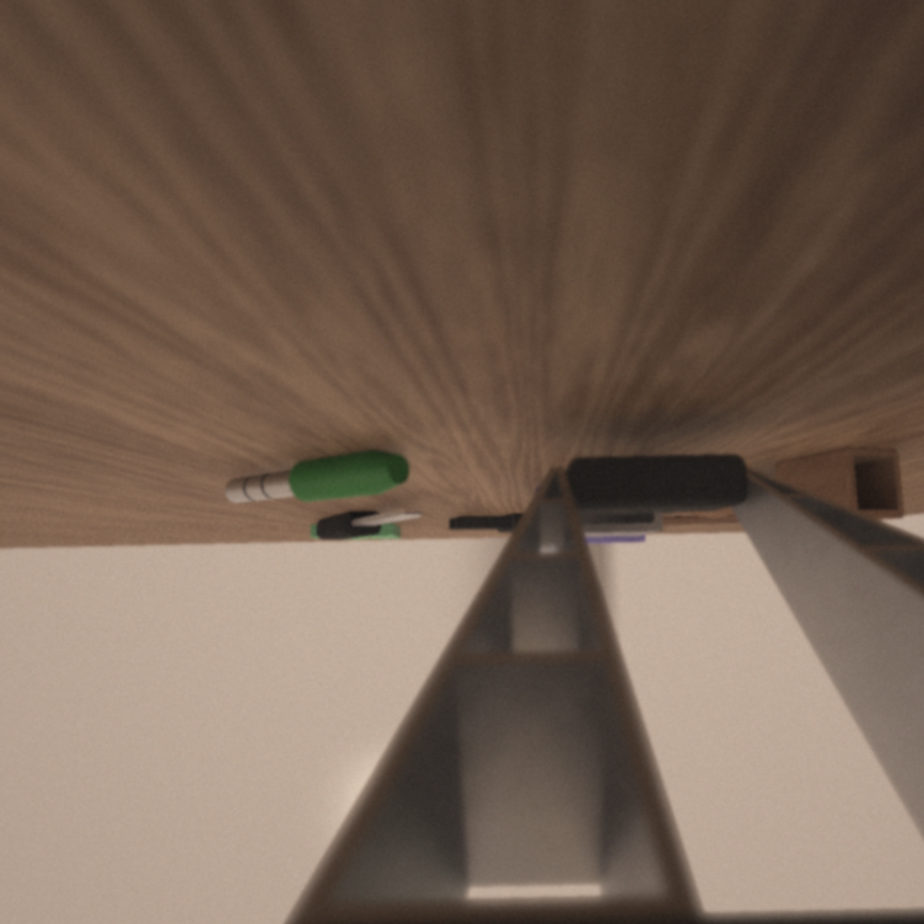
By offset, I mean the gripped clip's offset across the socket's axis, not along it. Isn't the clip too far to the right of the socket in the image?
Yes
